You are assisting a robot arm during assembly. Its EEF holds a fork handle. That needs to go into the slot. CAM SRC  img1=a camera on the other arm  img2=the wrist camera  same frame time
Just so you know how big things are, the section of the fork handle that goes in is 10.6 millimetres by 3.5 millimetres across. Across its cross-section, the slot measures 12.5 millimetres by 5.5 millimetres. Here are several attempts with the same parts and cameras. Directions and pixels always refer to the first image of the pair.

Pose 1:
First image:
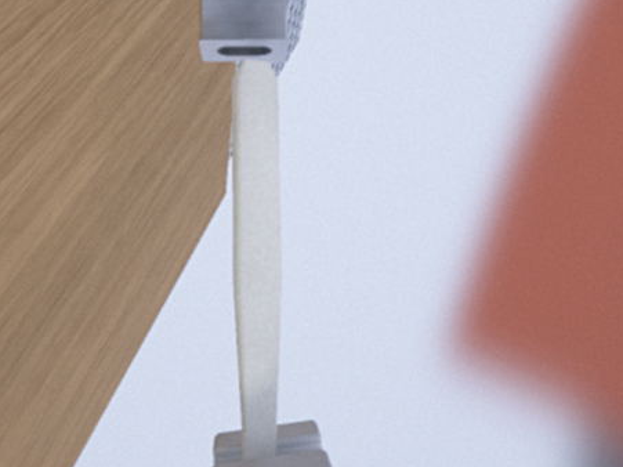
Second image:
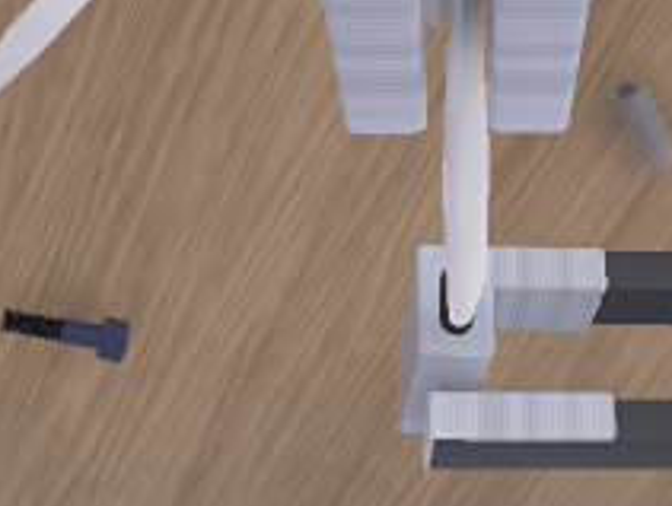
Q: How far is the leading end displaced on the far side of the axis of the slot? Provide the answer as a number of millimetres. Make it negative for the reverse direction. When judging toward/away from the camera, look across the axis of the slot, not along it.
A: -1.5

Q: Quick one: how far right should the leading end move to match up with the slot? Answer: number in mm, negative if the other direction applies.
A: -2.4

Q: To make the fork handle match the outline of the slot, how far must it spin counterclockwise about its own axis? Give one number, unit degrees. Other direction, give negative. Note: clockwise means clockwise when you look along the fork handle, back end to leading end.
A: 21

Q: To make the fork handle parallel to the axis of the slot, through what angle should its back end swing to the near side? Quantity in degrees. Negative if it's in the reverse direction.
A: 8

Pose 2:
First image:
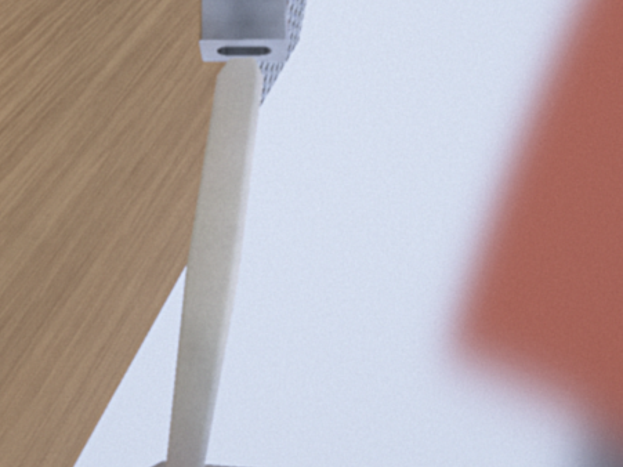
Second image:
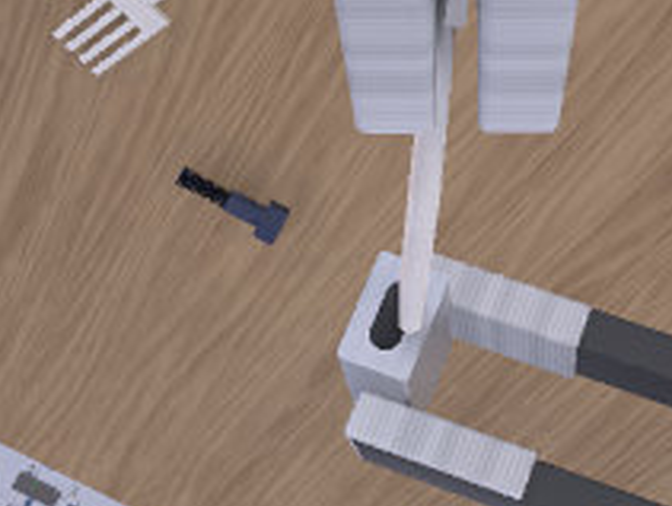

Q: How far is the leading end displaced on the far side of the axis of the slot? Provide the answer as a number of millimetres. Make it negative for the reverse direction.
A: -2.7

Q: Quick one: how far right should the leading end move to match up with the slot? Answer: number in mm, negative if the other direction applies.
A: 0.5

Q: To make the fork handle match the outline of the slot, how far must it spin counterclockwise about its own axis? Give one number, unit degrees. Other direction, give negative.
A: -21

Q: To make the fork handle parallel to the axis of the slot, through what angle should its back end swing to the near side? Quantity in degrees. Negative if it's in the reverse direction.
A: -2

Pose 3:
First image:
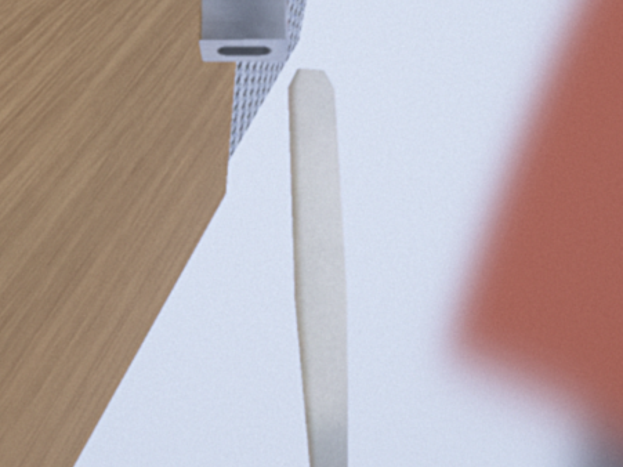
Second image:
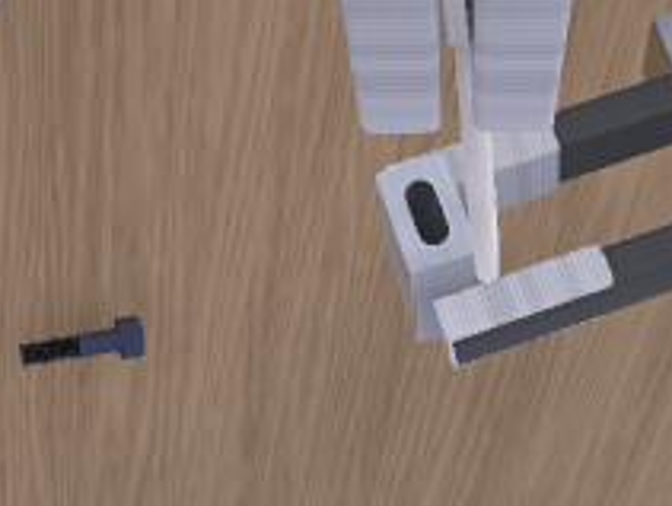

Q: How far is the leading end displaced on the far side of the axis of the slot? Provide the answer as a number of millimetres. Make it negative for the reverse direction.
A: -5.1

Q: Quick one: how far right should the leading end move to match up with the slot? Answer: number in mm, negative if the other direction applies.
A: -14.3

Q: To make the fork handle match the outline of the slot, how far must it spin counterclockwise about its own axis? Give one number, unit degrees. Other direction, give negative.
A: 19

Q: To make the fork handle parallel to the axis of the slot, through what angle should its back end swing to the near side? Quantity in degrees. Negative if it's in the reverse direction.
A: 3

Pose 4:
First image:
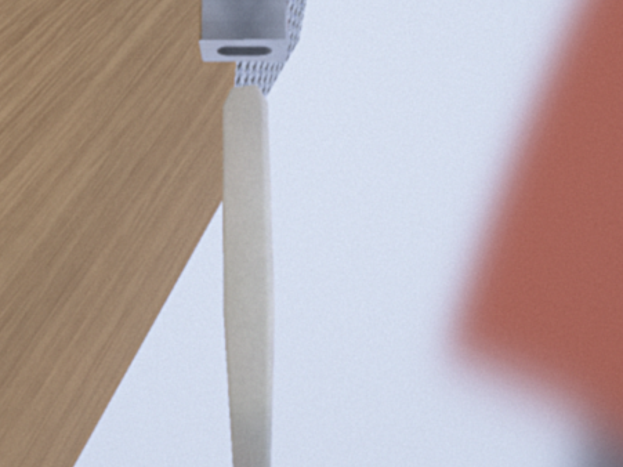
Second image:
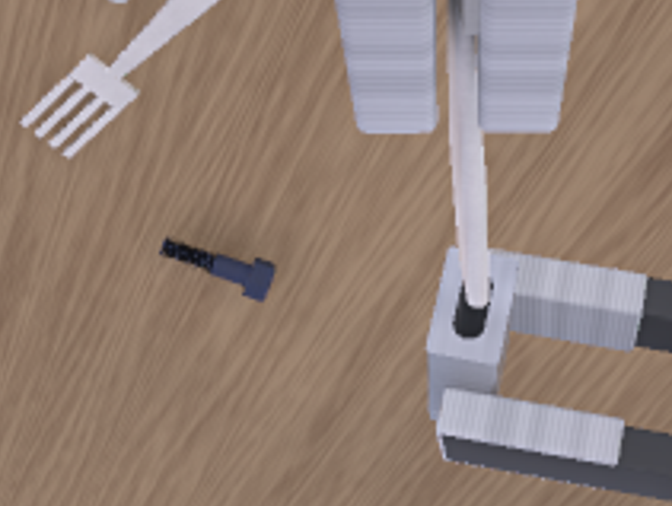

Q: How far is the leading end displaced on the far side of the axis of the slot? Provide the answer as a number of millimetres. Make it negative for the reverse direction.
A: 0.0

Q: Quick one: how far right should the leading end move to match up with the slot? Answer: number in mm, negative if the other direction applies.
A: 0.0

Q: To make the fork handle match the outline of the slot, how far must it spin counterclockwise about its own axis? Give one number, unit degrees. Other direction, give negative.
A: -22

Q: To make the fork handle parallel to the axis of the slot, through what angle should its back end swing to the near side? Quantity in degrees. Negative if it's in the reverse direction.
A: 2

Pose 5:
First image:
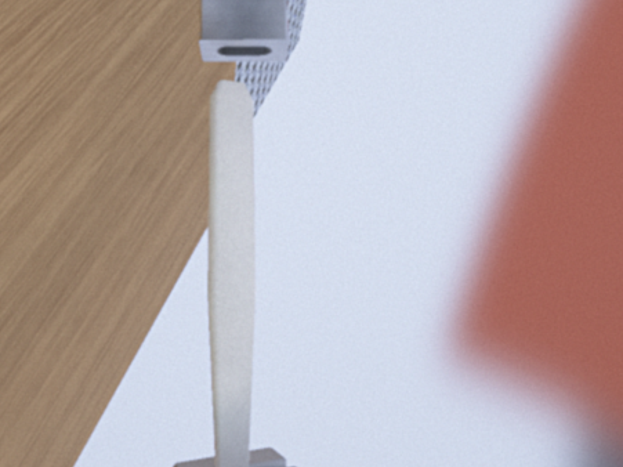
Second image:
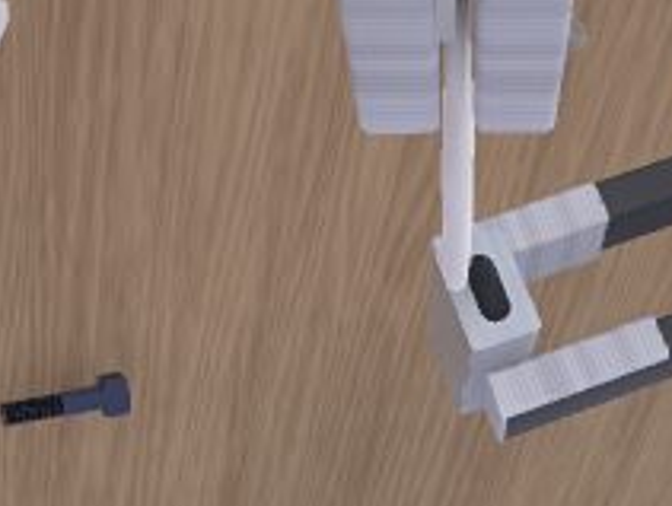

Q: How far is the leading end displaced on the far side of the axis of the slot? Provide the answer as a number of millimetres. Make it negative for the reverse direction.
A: 4.4

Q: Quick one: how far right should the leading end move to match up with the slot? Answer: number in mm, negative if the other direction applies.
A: 2.9

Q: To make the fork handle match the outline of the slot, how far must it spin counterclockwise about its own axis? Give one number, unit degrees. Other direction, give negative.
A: 27

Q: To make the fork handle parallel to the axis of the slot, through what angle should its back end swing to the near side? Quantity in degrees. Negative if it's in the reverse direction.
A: 3
